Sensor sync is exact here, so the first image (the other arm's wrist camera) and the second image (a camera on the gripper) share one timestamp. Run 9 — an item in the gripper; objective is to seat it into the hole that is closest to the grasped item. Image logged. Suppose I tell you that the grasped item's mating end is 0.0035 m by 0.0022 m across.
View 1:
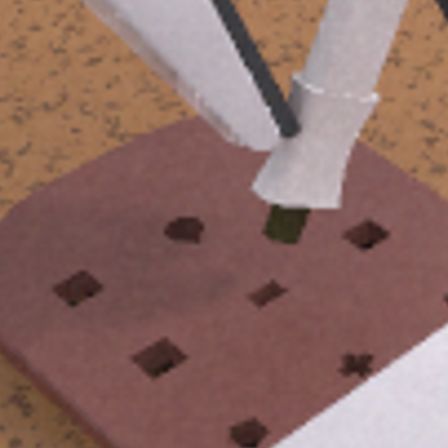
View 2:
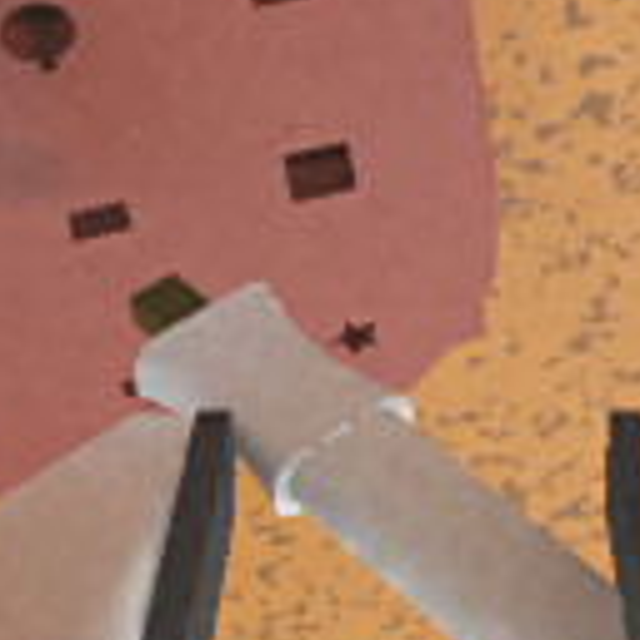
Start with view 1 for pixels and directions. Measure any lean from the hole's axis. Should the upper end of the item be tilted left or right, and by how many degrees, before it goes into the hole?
Left, 27 degrees
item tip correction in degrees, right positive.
27
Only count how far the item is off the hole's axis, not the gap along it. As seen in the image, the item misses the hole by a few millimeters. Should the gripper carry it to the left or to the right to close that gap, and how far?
To the left, 2.5 mm
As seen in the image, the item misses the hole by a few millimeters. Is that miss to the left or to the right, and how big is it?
To the right, 2.5 mm
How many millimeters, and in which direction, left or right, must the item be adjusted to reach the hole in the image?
2.5 mm, left
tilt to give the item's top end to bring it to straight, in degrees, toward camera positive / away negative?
+16°
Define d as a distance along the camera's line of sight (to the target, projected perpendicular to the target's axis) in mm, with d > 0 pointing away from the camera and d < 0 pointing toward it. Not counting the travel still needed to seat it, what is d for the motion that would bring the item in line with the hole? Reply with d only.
-0.8
